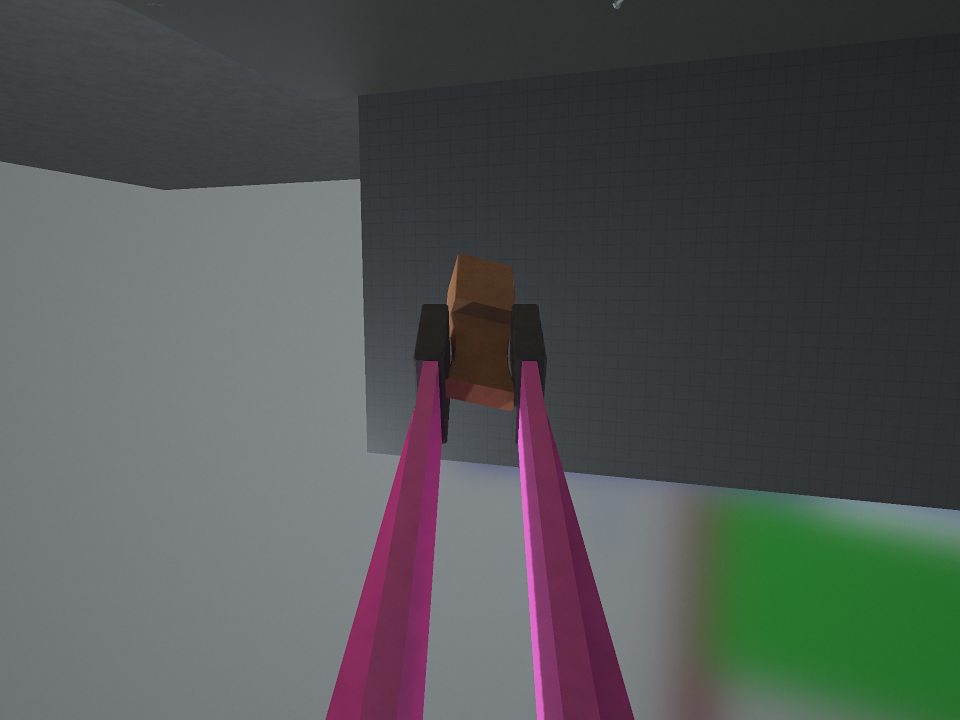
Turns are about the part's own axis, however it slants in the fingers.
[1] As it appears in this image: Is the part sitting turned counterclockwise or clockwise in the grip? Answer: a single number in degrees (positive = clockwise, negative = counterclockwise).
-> +16
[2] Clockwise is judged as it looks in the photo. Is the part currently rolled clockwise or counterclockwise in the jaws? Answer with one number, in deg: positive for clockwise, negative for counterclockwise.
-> +16
